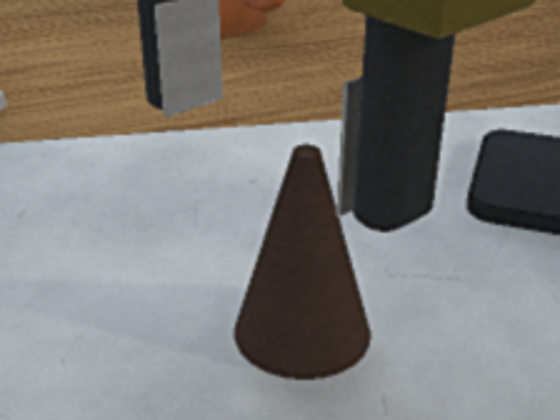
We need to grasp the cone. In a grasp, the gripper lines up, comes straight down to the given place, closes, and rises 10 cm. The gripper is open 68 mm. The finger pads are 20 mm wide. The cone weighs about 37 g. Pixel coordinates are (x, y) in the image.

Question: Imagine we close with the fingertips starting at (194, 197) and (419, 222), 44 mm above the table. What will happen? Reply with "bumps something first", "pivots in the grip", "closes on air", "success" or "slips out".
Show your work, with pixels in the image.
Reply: Way in: clear.
The fingers overlap it by 22 mm from their tips.
Width at the pads: 18 mm
Once gripped, the pads press on it about 15° from head-on.
Weight: about 37 g
Center of mass: (303, 282), 1 mm horizontally from the middle of where it's gripped
The pads can hold that.
Answer: success
